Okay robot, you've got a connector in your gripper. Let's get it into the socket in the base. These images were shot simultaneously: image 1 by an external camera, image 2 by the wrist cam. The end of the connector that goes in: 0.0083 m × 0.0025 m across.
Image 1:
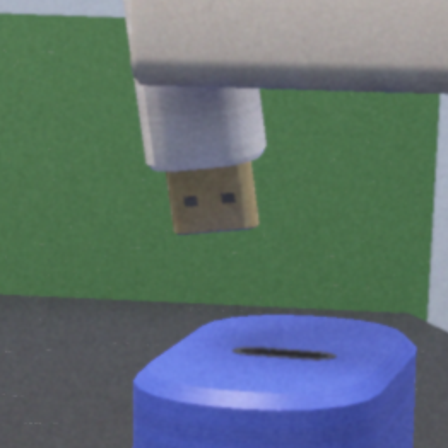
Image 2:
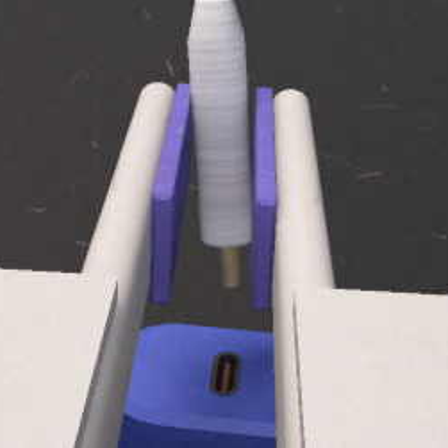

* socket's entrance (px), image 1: [283, 353]
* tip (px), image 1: [216, 229]
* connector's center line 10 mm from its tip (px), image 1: [202, 129]
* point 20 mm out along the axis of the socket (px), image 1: [288, 147]
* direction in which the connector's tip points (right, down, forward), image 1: [0.17, 0.96, 0.24]
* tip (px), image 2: [231, 277]
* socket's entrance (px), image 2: [226, 373]
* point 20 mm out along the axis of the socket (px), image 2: [232, 252]
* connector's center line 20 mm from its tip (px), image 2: [223, 150]
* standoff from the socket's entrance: 12 mm
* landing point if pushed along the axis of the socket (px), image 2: [228, 344]
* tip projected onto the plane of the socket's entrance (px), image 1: [214, 349]
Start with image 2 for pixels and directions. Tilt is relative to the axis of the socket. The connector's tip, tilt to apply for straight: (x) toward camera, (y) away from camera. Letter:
y
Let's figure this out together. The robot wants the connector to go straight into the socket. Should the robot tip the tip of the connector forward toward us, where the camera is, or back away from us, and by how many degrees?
Back away from us, 7 degrees.
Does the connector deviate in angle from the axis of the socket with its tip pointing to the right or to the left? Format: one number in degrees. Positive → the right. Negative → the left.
6
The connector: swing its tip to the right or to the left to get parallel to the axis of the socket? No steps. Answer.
left
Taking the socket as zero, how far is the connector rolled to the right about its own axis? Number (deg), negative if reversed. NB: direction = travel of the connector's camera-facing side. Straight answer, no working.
3
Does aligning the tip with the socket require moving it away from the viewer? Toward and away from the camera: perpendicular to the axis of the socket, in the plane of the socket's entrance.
no
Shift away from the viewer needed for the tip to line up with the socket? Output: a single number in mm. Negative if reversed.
-7
